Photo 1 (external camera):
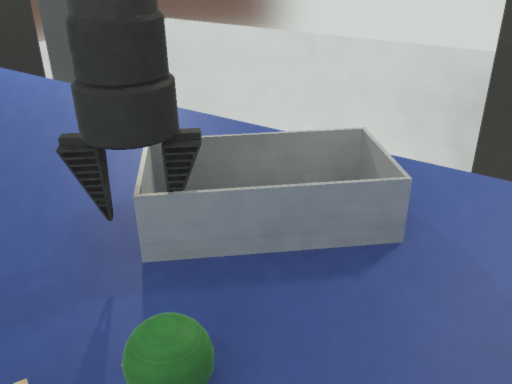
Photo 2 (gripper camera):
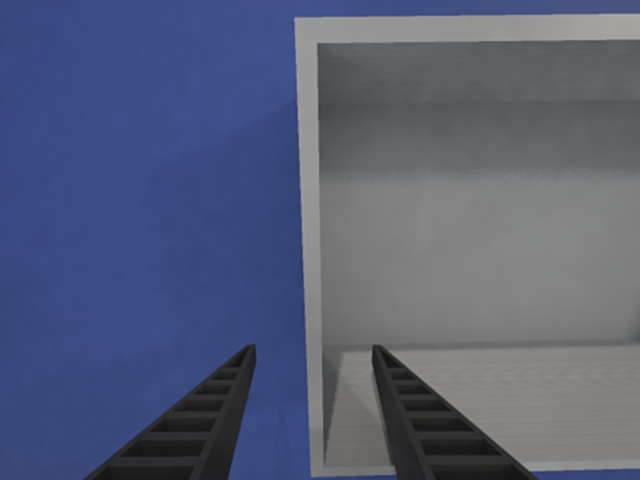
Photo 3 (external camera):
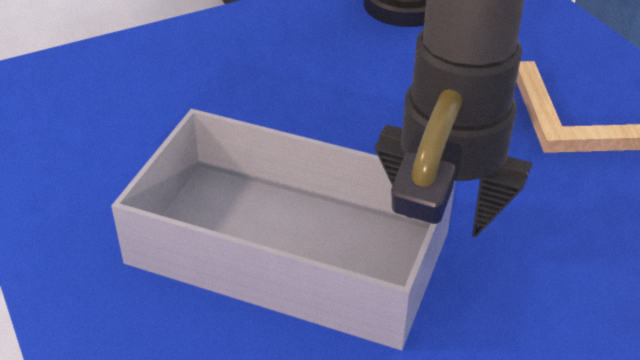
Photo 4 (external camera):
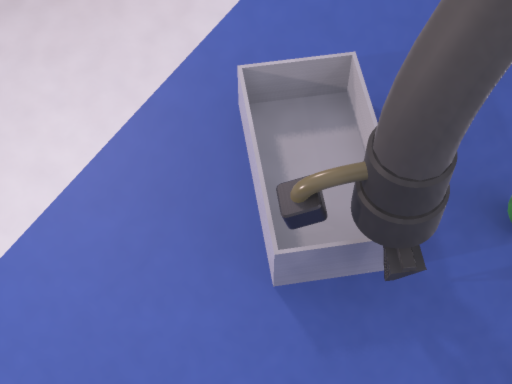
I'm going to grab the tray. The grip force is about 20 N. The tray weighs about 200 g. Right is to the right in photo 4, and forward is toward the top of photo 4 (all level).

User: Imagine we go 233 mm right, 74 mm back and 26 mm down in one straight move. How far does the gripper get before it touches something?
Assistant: About 9 mm
